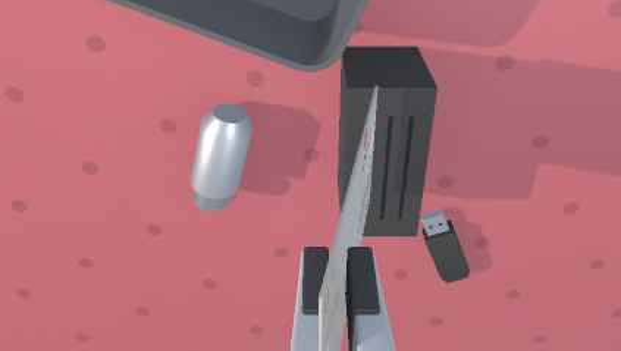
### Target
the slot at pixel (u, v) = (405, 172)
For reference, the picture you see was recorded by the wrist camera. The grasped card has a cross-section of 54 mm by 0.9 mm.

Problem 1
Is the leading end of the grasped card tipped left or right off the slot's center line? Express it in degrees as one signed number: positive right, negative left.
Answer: +14
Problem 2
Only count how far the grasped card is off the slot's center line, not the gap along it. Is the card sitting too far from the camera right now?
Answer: No
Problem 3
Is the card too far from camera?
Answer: No
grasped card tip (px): (372, 146)
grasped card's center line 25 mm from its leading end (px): (362, 190)
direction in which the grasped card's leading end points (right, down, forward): [0.25, -0.43, 0.87]
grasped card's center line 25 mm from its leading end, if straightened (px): (381, 192)
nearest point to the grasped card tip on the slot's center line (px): (408, 182)
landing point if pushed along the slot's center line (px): (370, 136)
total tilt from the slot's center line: 14 degrees
